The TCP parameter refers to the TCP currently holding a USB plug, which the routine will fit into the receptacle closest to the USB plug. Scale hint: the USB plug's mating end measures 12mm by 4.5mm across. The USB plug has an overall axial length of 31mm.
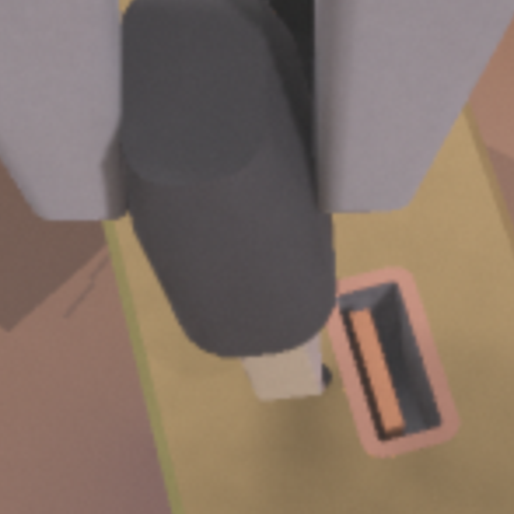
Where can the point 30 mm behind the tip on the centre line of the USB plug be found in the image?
(196, 86)

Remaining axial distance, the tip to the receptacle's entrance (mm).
7 mm

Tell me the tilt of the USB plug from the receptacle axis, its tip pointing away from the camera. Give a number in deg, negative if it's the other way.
1

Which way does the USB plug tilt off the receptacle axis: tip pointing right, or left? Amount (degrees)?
right, 5°

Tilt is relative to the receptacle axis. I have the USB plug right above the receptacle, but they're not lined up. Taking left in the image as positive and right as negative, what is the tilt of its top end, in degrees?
5°

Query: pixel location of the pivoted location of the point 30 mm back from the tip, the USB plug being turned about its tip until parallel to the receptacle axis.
(245, 69)

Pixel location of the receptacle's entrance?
(388, 359)

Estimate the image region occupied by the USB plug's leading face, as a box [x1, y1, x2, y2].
[251, 239, 323, 402]

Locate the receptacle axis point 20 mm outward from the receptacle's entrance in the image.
(376, 217)

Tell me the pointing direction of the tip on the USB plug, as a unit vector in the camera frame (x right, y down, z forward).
[0.17, 0.47, 0.87]

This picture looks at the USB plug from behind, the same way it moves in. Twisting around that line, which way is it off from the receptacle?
Clockwise.

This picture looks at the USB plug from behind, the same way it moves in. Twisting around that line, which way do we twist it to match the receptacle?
Counterclockwise.

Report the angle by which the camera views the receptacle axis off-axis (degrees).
27°

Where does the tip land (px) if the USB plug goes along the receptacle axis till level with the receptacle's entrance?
(294, 366)

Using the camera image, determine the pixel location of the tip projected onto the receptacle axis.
(384, 312)
